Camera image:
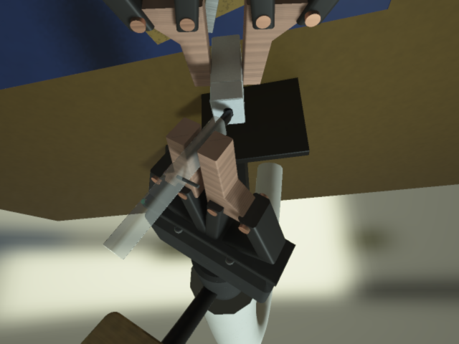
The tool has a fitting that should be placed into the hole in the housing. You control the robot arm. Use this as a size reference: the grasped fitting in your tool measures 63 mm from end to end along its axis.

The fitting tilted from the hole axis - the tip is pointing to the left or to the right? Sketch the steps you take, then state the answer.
Tip at (231, 112)
50 mm back along its center line: (144, 215)
If it were straight, that would be at (233, 242)
The difference has a component of 89.2 px to the left
At about 3.36 px/mm, that's 89.2 / 3.36 = 26.5 mm
Its rear end leans asin(26.5 / 50) = 32° that way, so its tip points to the right
Final answer: right
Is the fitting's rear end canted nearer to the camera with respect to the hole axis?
yes
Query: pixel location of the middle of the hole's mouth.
(228, 112)
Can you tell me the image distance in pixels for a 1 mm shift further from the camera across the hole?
1.7
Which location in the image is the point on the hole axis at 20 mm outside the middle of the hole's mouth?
(228, 156)
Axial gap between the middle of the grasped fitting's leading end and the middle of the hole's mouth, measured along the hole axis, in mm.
1.2 mm
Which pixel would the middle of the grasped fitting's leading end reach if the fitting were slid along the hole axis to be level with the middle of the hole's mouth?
(230, 109)
